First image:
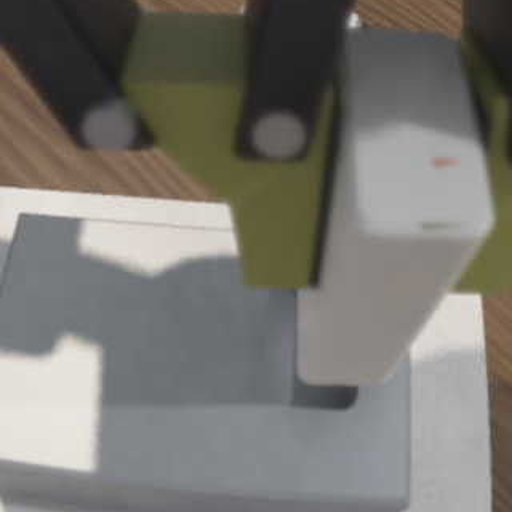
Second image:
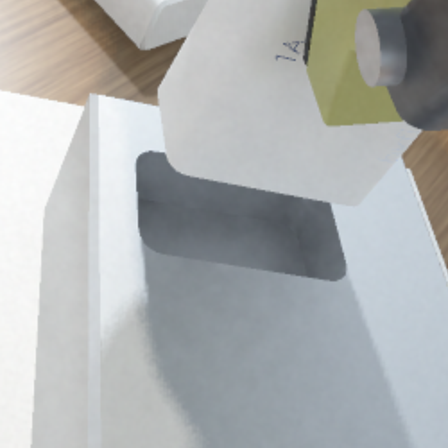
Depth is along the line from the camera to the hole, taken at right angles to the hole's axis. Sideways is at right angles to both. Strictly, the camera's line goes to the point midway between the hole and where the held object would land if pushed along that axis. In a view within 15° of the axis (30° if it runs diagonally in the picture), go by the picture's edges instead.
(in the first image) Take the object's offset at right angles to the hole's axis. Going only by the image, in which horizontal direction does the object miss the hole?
Rightward
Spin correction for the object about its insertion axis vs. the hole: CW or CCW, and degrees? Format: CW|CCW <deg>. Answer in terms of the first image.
CW 3
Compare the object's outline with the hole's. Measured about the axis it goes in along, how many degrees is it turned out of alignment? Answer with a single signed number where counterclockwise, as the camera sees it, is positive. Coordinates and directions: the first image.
+3 degrees
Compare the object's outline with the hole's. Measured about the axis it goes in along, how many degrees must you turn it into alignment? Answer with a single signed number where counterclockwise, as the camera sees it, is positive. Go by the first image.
-3 degrees
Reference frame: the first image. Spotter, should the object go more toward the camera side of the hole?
Yes
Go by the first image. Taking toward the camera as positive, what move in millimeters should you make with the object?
1.4 mm
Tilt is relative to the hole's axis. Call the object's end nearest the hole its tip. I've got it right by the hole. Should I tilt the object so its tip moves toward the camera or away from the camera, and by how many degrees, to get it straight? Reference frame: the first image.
Tip toward the camera, 4°
